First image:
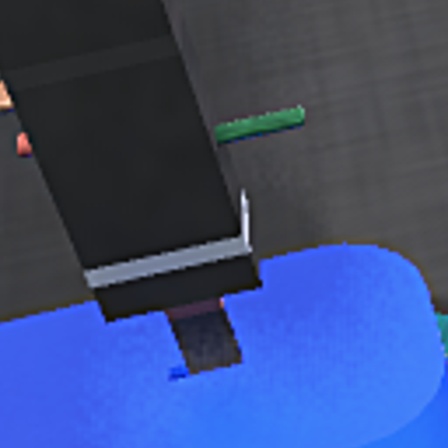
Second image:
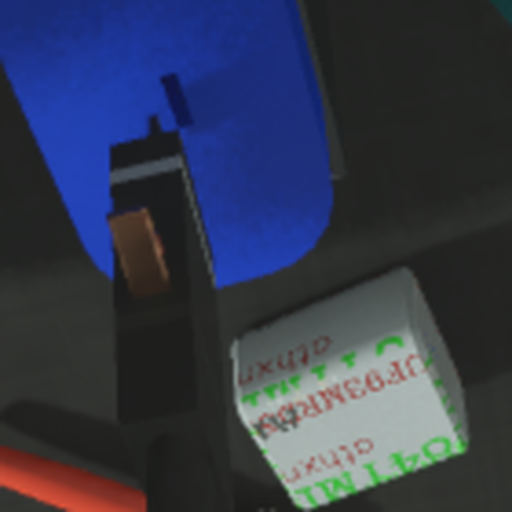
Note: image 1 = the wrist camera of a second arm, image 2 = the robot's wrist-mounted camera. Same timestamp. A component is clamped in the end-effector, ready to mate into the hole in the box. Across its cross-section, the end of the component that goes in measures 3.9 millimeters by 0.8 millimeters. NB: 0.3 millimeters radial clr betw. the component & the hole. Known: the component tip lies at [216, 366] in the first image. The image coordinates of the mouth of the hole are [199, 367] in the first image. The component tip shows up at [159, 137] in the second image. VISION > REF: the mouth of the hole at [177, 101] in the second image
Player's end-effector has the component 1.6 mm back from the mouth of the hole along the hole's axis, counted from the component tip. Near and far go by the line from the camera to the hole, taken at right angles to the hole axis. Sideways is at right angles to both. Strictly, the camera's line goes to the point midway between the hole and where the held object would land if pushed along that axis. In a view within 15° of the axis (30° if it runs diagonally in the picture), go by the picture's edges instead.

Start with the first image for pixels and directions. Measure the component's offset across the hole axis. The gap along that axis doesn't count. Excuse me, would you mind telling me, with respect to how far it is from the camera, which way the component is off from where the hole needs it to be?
Too near the camera
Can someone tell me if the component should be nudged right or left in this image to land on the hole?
It should be nudged left.
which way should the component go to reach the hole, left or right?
left
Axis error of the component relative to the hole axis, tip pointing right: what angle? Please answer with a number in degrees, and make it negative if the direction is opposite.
2
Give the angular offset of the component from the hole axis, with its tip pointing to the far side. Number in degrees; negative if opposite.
-2
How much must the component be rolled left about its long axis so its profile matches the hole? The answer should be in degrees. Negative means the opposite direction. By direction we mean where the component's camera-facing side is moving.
-4
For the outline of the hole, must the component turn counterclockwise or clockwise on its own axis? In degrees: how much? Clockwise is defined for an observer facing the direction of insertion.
counterclockwise, 4°
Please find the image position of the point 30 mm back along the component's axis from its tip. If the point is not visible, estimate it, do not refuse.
[83, 18]
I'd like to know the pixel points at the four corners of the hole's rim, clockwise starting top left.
[168, 368], [229, 353], [230, 365], [170, 380]
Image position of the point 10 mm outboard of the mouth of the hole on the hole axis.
[165, 265]
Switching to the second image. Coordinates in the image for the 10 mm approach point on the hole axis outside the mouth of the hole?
[181, 184]
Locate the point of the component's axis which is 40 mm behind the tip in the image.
[180, 498]
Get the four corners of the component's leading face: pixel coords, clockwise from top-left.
[147, 114], [157, 112], [170, 159], [161, 161]
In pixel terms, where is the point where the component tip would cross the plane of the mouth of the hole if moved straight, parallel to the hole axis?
[158, 124]
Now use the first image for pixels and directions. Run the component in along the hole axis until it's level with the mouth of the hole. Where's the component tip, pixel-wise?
[221, 381]
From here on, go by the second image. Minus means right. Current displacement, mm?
1.6 mm
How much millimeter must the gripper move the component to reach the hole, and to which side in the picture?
1.6 mm to the right
